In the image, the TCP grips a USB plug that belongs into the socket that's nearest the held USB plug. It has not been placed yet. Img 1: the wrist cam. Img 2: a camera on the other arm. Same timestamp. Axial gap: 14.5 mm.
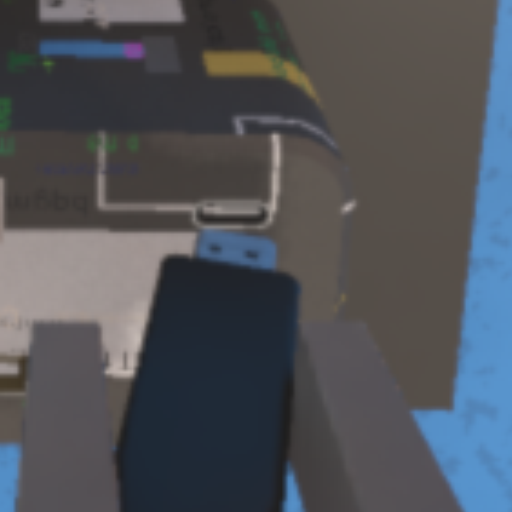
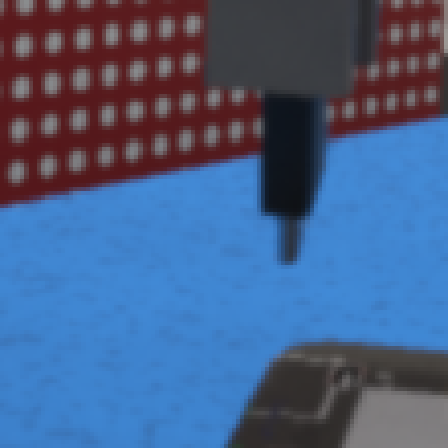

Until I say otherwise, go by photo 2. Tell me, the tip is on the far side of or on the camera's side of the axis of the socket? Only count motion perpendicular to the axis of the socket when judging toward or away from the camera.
camera's side

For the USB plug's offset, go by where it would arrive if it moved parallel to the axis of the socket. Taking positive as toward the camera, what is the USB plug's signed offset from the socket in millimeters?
+1.3 mm

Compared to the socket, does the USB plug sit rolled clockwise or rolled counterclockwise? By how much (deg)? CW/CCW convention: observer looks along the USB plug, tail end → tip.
0.0°

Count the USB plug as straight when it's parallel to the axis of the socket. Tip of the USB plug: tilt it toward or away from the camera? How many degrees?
Toward, 14.1°

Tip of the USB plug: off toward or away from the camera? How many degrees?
Away, 14.1°

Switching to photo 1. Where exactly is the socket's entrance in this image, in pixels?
(232, 214)

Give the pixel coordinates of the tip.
(236, 242)

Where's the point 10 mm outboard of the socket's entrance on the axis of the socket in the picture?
(246, 270)

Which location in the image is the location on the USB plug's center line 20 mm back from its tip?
(214, 380)

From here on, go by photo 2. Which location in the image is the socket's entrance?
(346, 375)

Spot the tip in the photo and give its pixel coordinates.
(291, 248)

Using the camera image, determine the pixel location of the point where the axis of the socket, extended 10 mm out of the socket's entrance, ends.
(351, 288)

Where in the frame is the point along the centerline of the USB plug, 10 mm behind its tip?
(293, 166)

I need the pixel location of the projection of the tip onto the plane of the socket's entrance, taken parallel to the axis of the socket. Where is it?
(283, 374)

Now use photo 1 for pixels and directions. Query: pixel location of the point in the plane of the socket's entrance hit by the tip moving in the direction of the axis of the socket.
(216, 163)
